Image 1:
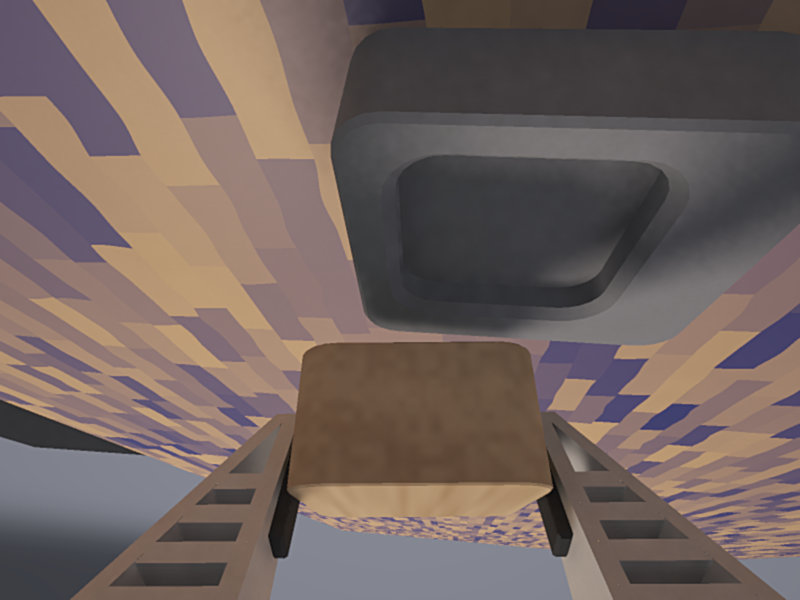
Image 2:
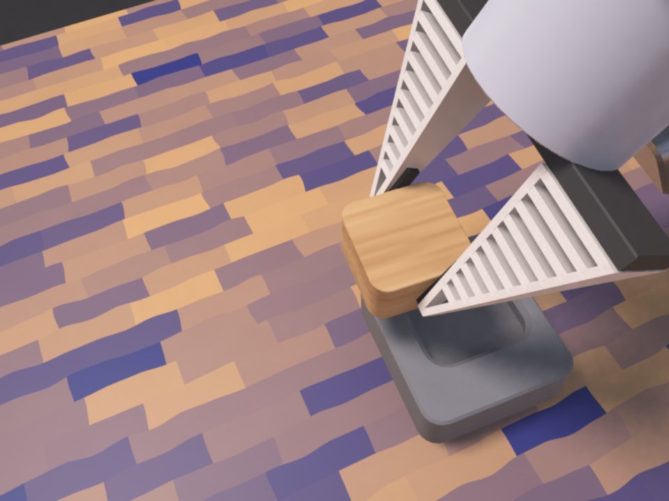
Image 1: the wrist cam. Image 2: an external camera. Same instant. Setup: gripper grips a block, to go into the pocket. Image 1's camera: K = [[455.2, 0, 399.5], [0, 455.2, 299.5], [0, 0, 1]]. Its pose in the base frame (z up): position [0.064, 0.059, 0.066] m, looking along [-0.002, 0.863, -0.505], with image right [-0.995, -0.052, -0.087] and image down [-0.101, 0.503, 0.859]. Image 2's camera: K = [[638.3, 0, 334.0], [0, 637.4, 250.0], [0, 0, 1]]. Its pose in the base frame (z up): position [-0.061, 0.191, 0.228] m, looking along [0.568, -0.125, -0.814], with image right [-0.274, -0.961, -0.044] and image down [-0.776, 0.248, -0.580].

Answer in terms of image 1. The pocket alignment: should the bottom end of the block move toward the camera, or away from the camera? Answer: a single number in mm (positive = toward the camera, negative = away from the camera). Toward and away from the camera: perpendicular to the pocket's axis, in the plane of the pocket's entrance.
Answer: 16.8
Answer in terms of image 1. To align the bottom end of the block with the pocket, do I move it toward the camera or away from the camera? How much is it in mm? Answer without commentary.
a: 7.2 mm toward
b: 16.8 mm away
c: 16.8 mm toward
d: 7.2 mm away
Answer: c
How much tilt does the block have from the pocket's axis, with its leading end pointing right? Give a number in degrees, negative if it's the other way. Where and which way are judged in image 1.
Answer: -5.3
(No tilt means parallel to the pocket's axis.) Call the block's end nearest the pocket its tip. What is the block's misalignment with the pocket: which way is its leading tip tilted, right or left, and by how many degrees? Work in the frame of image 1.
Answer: Left, 5.3 degrees
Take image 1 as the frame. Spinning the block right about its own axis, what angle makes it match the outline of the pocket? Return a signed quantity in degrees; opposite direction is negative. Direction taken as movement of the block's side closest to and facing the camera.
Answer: -1.5
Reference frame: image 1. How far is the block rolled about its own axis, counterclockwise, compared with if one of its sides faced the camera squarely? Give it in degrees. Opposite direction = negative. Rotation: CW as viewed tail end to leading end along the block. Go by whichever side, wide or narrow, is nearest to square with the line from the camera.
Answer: -1.4
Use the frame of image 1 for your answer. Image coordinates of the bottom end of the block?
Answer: [414, 384]
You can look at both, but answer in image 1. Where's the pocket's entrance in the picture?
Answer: [512, 256]
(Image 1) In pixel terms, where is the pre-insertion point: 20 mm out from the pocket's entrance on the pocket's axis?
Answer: [517, 367]
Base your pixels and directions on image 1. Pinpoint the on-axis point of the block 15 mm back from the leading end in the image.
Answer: [416, 469]
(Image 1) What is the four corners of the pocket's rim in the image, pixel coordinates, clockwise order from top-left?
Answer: [391, 163], [693, 173], [593, 318], [401, 307]
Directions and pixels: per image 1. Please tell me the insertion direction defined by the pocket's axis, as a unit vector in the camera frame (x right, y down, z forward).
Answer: [0.09, -0.86, 0.51]
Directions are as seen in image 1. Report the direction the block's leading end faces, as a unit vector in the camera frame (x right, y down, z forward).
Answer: [0.00, -0.86, 0.52]
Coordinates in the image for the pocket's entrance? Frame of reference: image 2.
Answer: [461, 305]
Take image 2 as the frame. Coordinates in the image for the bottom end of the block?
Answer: [402, 263]
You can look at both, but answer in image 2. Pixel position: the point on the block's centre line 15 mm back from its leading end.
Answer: [405, 242]
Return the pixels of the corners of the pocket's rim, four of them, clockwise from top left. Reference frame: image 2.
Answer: [391, 282], [482, 250], [534, 330], [437, 368]
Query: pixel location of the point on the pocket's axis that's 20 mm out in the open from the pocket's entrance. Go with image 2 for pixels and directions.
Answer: [467, 276]
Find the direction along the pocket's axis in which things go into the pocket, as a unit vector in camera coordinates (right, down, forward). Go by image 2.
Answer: [0.04, 0.58, 0.81]
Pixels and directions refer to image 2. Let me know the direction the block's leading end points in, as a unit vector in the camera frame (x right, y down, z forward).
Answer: [0.00, 0.51, 0.86]
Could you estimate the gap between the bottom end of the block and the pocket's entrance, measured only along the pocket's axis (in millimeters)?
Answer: 17.2 mm
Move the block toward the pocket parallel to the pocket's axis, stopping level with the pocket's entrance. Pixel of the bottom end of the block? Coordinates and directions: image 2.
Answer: [400, 288]
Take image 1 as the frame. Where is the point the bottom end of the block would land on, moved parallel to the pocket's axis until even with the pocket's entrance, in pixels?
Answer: [420, 304]
